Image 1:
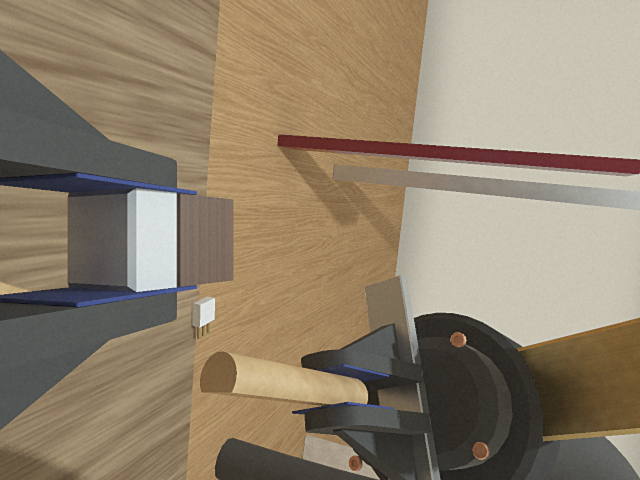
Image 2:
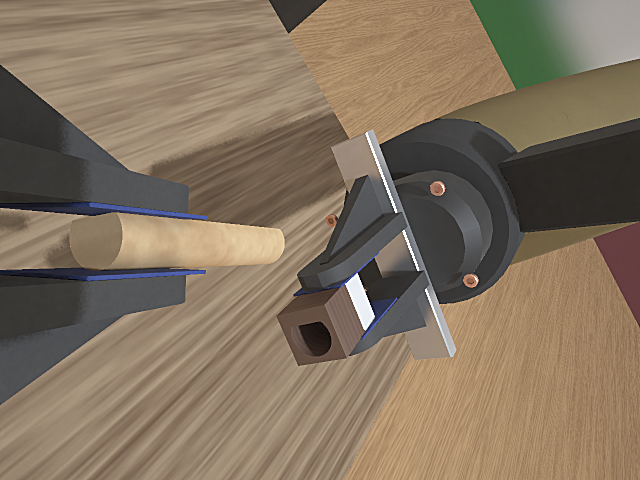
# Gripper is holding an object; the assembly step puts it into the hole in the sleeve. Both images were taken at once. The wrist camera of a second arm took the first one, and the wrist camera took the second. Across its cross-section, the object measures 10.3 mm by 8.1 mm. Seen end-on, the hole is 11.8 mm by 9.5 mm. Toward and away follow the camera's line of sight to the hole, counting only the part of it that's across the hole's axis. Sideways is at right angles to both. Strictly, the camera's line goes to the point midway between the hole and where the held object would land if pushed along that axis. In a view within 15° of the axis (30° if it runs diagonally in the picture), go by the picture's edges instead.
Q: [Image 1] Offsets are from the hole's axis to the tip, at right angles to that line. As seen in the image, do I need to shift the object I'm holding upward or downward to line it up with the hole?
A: upward
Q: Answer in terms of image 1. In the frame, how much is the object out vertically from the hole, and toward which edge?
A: 27.3 mm, toward the bottom edge
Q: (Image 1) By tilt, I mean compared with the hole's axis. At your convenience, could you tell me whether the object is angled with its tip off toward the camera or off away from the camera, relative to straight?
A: Away
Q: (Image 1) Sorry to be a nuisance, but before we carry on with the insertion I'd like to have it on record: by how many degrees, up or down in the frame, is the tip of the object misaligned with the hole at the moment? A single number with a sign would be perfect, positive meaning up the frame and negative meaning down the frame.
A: +20°
